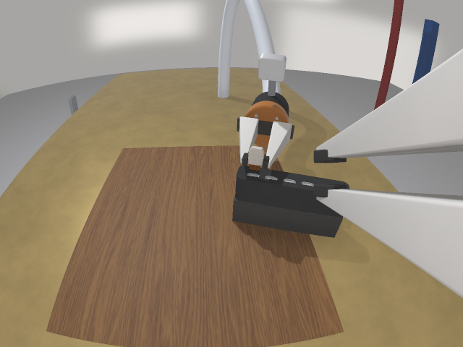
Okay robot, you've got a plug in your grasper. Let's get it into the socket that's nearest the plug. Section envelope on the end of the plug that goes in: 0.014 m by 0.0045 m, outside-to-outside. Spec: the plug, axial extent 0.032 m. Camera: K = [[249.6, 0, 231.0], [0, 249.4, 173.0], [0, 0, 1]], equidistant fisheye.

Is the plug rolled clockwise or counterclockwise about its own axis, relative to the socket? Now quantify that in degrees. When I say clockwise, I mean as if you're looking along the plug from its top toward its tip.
Unclear from this view: somewhere between 18 degrees clockwise and 21 degrees counterclockwise. A closer look or another angle would help.

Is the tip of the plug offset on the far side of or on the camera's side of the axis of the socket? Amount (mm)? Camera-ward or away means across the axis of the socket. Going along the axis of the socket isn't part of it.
Hard to tell from this view: somewhere between 11 mm to the camera's side and 0 mm. I'd look again from closer, or from another side.
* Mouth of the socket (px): [253, 174]
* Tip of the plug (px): [254, 169]
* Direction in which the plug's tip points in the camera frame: [-0.04, 0.83, 0.55]
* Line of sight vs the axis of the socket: 55 degrees
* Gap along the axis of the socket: 11 mm
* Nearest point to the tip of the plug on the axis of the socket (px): [253, 168]
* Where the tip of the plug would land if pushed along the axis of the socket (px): [254, 175]
